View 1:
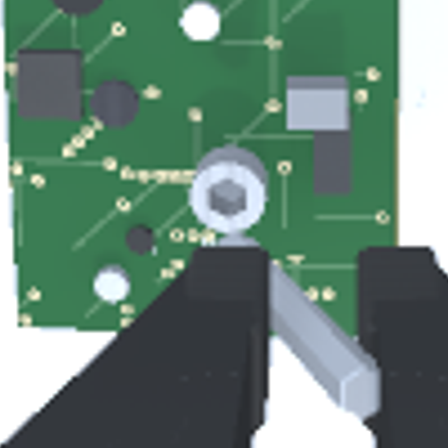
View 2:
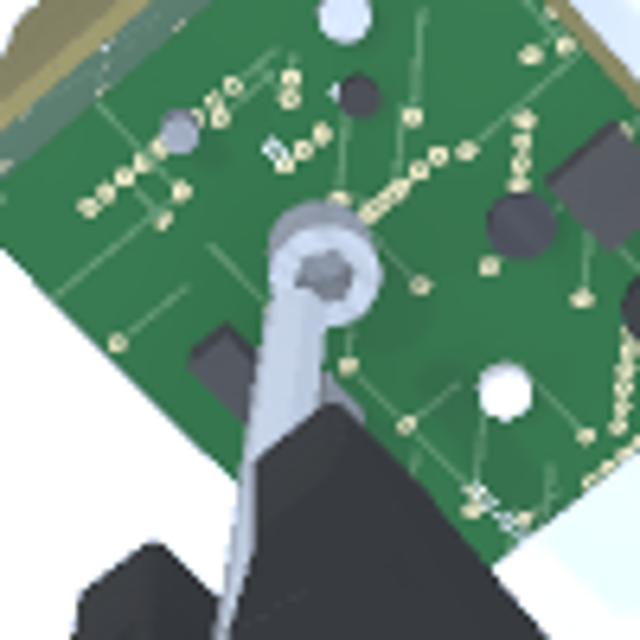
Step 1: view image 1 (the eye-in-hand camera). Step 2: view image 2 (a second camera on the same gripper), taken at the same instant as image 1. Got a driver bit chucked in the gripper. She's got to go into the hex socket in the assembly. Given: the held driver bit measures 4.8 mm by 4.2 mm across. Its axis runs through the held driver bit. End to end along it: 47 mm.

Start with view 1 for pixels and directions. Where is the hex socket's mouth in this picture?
(227, 198)
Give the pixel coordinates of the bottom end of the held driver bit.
(234, 249)
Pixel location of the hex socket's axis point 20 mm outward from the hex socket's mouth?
(215, 261)
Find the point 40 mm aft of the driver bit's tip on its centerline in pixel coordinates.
(339, 364)
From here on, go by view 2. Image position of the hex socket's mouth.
(325, 277)
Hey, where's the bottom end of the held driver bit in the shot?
(296, 307)
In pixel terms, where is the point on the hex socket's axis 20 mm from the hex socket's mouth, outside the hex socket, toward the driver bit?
(343, 373)
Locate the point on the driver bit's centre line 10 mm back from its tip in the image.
(285, 389)
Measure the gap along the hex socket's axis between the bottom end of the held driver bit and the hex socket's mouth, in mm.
10 mm
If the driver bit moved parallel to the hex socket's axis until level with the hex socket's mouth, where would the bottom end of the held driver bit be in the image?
(290, 264)
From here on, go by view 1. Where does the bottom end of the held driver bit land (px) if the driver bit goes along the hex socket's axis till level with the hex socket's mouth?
(238, 219)
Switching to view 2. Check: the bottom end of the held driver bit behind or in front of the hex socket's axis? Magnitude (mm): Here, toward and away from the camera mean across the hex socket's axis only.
in front, 2 mm
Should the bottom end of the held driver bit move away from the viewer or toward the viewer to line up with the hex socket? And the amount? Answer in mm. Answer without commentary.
away, 2 mm
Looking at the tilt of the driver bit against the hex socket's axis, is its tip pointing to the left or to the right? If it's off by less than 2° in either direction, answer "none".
right
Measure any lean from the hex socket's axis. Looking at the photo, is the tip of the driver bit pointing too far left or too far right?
It's pointing too far right.
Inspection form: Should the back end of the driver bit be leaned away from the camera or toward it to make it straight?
The back end should be leaned 15° toward the camera.
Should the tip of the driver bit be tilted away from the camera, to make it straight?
Yes
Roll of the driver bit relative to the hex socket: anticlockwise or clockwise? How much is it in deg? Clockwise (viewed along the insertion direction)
Unclear from this view: probably between 24° clockwise and 4° anticlockwise. A closer look or another angle would help.
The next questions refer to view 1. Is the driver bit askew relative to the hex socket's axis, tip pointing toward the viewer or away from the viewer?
away
